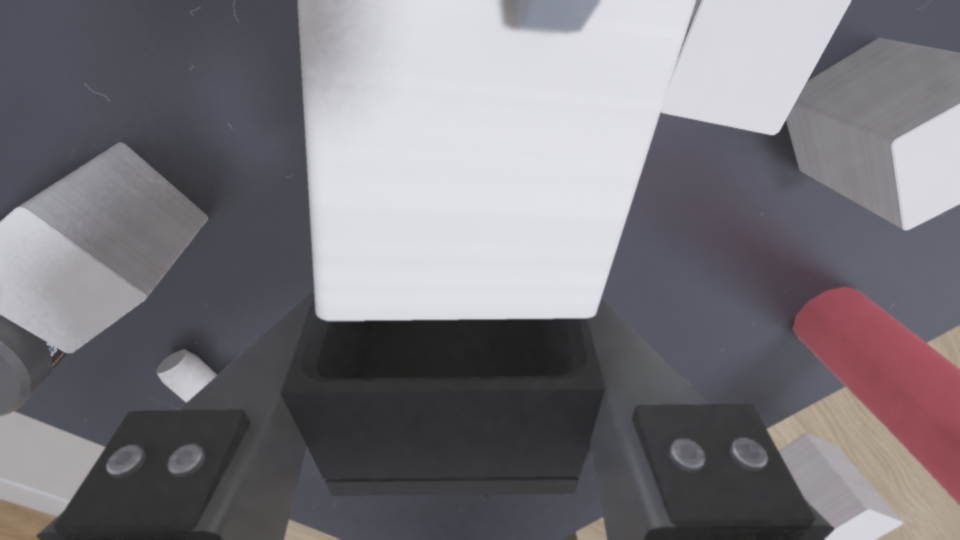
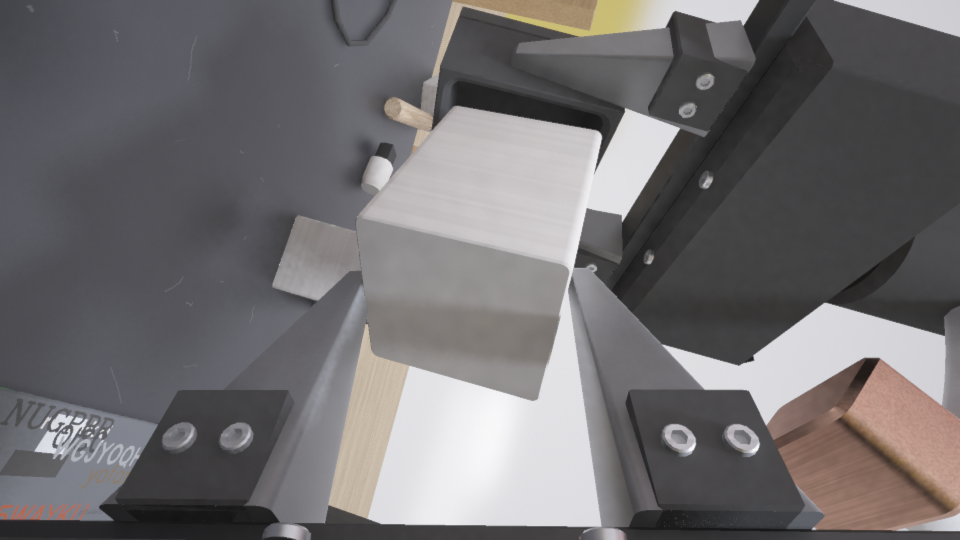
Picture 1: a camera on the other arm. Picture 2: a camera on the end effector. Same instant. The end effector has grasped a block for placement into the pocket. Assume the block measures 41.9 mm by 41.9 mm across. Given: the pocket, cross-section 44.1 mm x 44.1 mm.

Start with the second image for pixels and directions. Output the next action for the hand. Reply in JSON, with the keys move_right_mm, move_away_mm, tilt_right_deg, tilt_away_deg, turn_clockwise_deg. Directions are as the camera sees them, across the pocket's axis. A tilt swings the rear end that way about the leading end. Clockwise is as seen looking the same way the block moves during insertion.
{"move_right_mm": -2.6, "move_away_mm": 0.1, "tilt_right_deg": 9, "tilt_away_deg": 10, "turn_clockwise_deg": 9}

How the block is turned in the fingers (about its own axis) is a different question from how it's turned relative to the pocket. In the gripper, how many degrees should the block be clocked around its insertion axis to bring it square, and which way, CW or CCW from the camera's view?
6° CCW

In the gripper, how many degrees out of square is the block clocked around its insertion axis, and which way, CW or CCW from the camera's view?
6° CW

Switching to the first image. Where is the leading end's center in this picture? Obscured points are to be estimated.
(447, 248)

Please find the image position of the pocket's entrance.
(448, 278)

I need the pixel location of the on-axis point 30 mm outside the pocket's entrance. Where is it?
(438, 138)

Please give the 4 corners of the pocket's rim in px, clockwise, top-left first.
(357, 215), (546, 212), (578, 368), (309, 371)

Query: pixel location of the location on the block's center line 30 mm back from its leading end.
(466, 73)

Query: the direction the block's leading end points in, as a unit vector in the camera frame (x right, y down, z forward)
[-0.12, 0.85, 0.51]

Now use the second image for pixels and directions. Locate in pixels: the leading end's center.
(516, 185)

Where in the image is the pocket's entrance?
(510, 164)

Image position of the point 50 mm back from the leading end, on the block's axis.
(465, 295)

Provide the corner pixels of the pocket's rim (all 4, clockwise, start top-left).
(451, 82), (606, 121), (556, 228), (432, 198)

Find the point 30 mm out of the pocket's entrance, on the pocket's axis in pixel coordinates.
(500, 233)

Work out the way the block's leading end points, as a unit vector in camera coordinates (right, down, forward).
[0.29, -0.61, 0.74]

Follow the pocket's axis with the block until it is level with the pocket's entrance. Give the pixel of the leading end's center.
(518, 164)

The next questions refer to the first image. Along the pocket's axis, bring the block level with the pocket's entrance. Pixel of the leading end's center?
(449, 287)

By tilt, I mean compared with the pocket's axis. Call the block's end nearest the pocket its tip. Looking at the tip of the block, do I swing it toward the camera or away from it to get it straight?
Away
